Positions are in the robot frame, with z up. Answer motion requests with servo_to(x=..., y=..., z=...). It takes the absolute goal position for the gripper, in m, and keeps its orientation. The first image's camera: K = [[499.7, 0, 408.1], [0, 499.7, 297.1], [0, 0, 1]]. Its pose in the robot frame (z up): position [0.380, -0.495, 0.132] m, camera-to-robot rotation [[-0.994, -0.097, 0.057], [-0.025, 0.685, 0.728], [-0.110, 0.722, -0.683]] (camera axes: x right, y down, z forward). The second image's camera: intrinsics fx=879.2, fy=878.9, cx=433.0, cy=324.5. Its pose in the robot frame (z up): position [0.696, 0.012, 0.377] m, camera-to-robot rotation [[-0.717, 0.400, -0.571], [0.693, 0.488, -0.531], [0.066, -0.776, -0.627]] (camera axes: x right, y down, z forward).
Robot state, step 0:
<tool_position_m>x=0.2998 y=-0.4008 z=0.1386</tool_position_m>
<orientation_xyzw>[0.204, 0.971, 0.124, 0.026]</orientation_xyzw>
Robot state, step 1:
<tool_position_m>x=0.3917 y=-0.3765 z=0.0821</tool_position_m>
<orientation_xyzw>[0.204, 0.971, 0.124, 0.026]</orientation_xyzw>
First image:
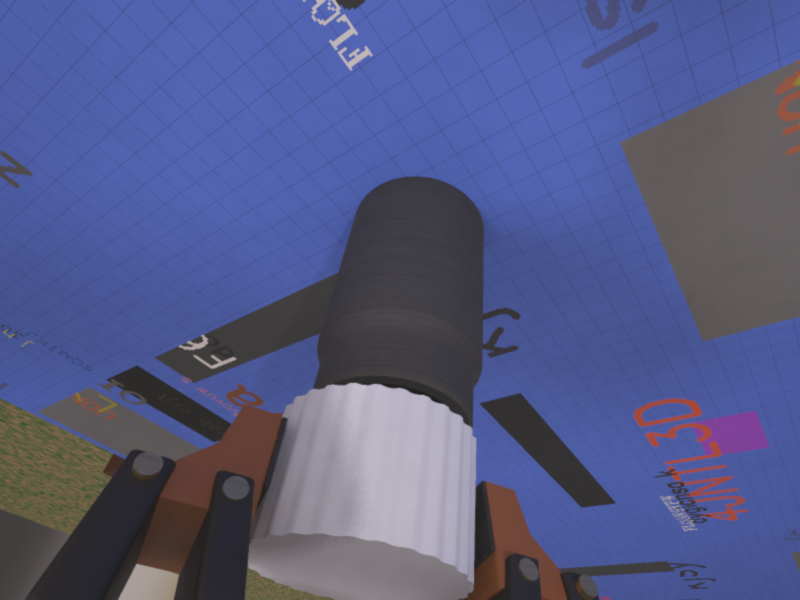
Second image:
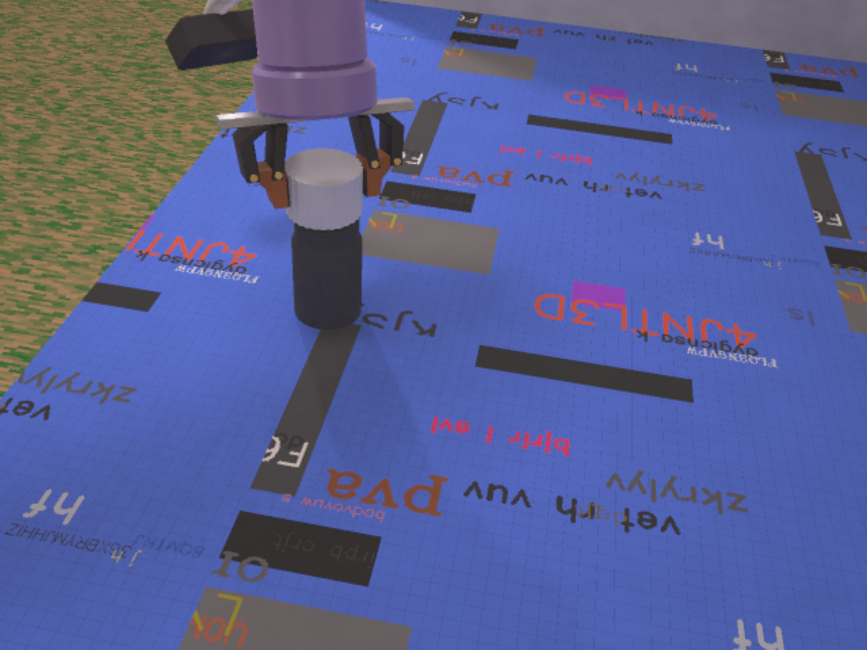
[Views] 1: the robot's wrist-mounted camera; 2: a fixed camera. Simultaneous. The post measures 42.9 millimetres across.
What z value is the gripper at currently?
0.0821
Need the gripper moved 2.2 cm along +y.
servo_to(x=0.3917, y=-0.3545, z=0.0821)
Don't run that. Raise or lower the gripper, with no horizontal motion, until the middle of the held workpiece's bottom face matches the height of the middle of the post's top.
servo_to(x=0.3917, y=-0.3765, z=0.0770)
